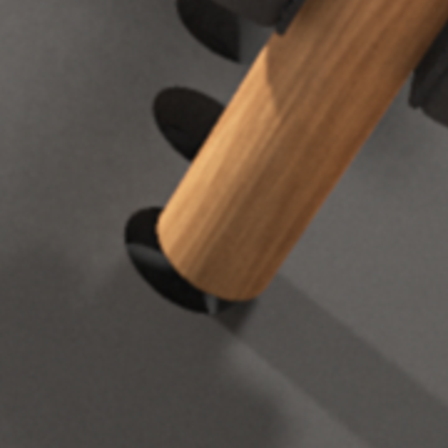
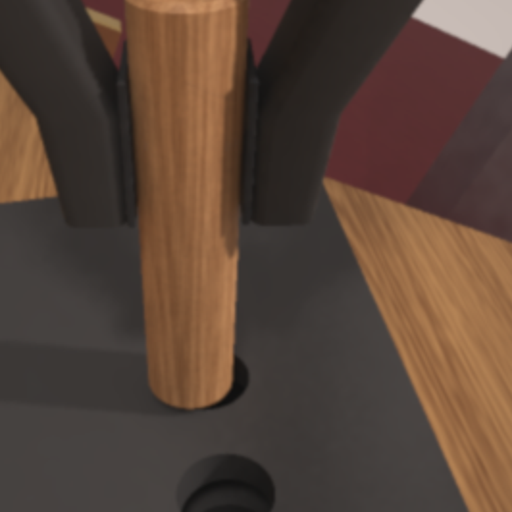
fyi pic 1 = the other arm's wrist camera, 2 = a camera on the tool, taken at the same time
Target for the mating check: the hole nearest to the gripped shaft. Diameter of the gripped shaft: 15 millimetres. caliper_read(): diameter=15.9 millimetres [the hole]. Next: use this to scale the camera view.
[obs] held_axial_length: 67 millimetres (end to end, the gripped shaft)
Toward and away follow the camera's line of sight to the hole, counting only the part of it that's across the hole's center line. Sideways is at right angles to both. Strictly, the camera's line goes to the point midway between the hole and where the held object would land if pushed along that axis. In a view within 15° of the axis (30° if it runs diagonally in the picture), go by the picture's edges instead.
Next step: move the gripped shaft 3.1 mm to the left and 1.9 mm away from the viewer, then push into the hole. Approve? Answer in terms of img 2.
Not yet. That move goes the wrong way. Tilt the gripped shaft's rear end 3.8° to the left, pivoting on its leading end. Shift the gripped shaft 3.1 mm to the right and 1.9 mm away from the viewer. Then push it straight in.
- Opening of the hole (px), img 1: [181, 259]
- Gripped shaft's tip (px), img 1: [211, 254]
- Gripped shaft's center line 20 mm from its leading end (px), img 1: [284, 140]
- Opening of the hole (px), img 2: [206, 377]
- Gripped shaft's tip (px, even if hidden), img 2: [190, 381]
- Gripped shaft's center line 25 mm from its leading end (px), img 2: [189, 268]
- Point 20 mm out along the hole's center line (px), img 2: [199, 293]
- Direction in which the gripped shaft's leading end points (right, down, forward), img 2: [0.02, 0.73, 0.69]
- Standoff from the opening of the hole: 1.5 mm
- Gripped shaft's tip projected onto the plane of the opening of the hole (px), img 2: [190, 386]
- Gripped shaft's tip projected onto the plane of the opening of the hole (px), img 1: [205, 261]

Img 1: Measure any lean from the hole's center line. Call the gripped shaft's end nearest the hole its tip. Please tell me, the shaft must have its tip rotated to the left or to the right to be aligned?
To the left.

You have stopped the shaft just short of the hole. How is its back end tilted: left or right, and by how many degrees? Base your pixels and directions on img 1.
Left, 3.4°
